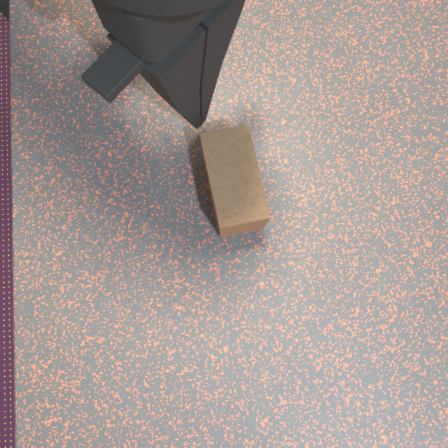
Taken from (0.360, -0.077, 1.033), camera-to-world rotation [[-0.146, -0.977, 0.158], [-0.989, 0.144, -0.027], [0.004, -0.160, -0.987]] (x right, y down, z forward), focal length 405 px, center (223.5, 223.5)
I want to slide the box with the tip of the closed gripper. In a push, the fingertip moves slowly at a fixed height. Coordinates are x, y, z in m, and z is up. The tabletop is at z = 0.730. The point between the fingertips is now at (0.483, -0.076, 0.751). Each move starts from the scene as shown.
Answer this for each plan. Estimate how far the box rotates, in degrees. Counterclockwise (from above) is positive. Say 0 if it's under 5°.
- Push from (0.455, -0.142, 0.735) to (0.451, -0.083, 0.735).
56
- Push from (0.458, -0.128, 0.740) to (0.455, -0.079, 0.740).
56
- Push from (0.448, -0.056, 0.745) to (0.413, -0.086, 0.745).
17
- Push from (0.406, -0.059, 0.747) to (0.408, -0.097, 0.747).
37
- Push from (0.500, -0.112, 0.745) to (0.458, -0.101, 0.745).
0
